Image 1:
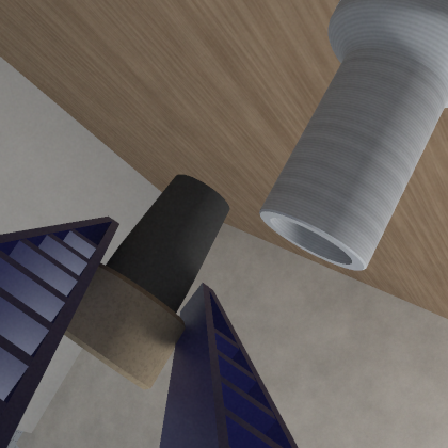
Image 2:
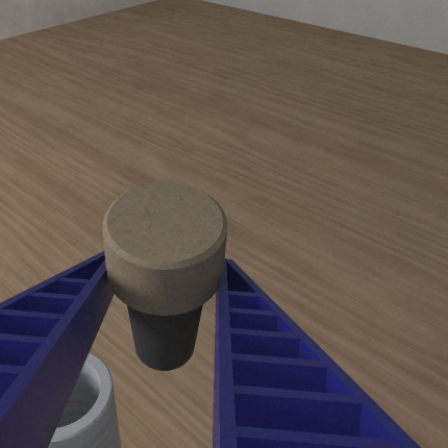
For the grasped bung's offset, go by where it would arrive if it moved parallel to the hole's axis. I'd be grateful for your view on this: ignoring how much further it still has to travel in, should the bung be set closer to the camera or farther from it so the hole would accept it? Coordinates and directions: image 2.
closer

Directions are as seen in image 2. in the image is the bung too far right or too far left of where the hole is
too far right

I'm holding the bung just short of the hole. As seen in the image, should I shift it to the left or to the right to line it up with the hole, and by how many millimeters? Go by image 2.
To the left, 27.0 mm

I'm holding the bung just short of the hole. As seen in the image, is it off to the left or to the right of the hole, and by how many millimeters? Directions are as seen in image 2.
To the right, 27.0 mm

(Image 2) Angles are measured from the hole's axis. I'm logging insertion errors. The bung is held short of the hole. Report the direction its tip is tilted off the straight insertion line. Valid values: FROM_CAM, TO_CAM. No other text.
FROM_CAM

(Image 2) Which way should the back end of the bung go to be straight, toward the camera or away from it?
Away from the camera, by 7°.

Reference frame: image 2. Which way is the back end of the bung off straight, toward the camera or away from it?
Toward the camera, by 7°.
